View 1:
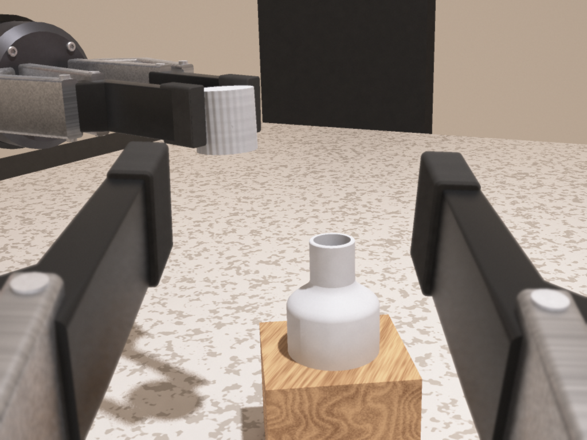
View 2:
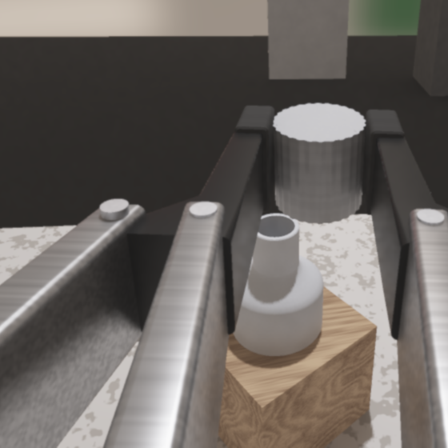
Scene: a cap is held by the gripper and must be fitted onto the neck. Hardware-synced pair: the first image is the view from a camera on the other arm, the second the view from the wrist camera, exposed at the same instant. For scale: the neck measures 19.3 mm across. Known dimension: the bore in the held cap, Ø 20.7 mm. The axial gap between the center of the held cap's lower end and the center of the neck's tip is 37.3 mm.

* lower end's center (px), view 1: [227, 149]
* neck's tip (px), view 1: [331, 239]
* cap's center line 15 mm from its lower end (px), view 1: [224, 114]
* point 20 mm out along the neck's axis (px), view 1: [331, 193]
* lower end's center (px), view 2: [318, 198]
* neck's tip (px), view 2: [275, 226]
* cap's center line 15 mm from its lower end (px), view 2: [318, 154]
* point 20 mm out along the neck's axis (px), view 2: [274, 182]
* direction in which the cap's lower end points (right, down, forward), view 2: [-0.01, 0.88, 0.48]
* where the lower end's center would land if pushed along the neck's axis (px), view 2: [316, 296]
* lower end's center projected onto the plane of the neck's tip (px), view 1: [232, 234]

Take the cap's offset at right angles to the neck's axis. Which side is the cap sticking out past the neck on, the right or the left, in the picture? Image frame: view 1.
left

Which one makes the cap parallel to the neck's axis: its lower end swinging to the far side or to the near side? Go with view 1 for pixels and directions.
far side

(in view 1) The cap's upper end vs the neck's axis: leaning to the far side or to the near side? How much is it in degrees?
2° to the far side

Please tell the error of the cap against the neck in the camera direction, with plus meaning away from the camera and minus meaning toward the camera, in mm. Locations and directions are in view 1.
+12.5 mm

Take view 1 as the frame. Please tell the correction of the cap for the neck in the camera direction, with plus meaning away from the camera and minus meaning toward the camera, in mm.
-12.5 mm

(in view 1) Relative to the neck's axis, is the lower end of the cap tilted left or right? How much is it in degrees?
1° right
